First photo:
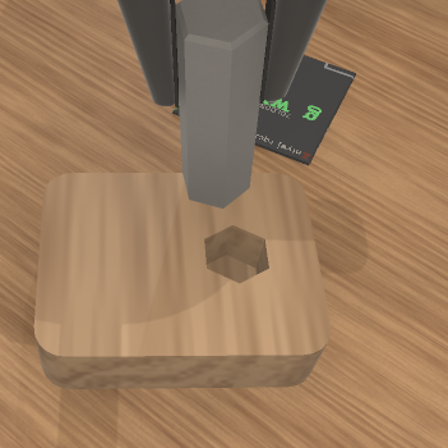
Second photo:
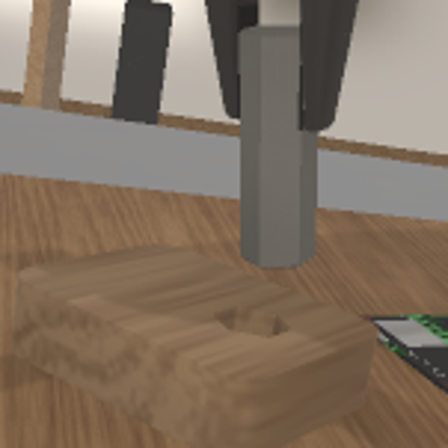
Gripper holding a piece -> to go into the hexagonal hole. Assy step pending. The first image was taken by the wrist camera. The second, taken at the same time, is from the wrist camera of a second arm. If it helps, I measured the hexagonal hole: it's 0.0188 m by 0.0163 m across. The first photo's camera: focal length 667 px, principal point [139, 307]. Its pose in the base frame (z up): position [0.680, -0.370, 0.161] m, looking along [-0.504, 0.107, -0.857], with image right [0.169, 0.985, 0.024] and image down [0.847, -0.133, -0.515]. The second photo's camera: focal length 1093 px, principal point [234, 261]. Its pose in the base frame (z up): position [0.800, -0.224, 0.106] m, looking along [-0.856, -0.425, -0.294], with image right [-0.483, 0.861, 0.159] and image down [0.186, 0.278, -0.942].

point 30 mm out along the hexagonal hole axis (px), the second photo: [274, 197]
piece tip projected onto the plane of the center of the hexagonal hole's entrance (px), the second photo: [269, 302]
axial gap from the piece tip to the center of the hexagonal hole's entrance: 11 mm
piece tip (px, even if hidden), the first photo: [215, 181]
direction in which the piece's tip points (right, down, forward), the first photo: [0.08, 0.40, 0.91]
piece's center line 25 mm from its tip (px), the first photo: [217, 117]

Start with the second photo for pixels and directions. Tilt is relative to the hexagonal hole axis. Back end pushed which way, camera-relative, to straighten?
Away from the camera.

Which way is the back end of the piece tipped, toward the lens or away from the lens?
Toward the lens

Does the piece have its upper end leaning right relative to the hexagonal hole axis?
no

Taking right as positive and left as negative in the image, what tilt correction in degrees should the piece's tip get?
-9°
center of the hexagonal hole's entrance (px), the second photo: [252, 321]
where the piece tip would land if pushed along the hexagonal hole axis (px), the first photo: [210, 209]

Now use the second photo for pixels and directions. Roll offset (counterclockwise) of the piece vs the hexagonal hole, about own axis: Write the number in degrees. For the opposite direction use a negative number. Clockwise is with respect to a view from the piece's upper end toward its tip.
8

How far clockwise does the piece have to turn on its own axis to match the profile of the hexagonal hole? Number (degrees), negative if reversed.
8
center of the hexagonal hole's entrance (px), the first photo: [236, 253]
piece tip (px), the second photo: [277, 259]

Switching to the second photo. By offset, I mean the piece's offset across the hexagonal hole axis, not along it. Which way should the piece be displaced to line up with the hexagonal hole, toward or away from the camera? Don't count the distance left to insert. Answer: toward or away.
toward

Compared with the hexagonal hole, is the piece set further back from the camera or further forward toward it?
Further back
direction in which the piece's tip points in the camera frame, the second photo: [0.00, 0.95, 0.33]
